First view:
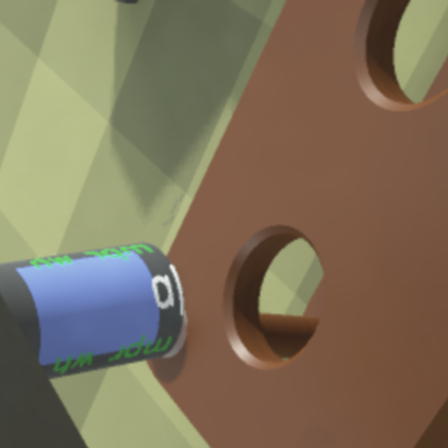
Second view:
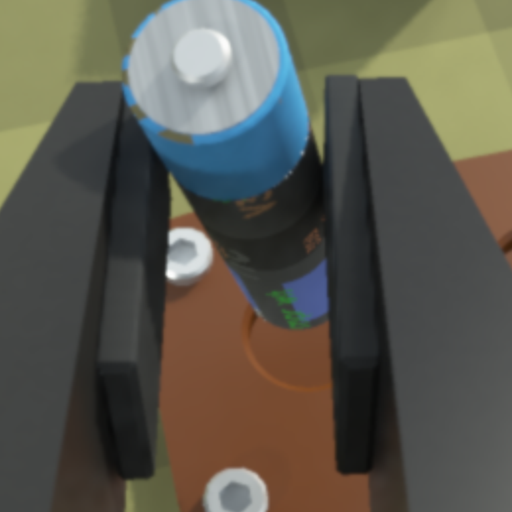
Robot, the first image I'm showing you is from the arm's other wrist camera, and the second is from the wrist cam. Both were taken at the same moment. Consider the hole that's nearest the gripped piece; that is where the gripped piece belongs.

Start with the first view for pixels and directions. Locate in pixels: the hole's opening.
[270, 297]
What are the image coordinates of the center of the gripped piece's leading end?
[150, 300]
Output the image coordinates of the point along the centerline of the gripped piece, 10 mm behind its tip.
[55, 316]
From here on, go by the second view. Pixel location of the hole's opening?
[307, 329]
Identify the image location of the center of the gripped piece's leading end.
[299, 277]
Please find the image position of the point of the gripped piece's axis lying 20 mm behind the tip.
[265, 202]
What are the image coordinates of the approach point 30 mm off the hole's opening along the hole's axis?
[313, 183]
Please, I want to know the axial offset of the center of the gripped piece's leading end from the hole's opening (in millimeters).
13.6 mm
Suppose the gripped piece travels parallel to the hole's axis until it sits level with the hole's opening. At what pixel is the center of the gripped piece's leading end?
[297, 335]
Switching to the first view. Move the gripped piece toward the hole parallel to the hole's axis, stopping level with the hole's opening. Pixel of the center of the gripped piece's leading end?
[267, 310]
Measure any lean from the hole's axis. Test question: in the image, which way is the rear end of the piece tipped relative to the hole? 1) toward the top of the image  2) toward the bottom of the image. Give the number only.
2
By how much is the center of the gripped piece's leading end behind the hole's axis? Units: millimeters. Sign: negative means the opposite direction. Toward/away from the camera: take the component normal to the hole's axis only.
0.2
